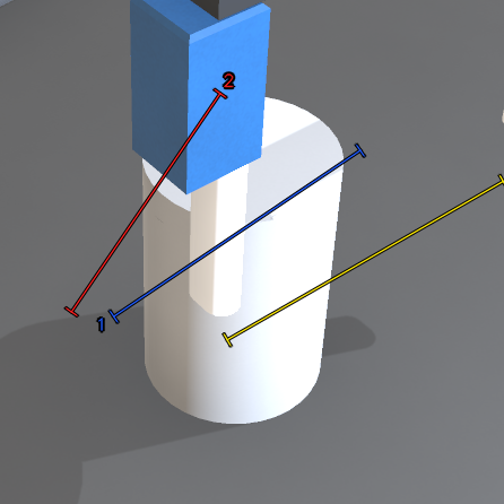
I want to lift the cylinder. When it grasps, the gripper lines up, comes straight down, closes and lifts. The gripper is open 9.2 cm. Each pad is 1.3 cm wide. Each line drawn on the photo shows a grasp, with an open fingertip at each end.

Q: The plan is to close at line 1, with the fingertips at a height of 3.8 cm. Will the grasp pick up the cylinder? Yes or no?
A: Yes
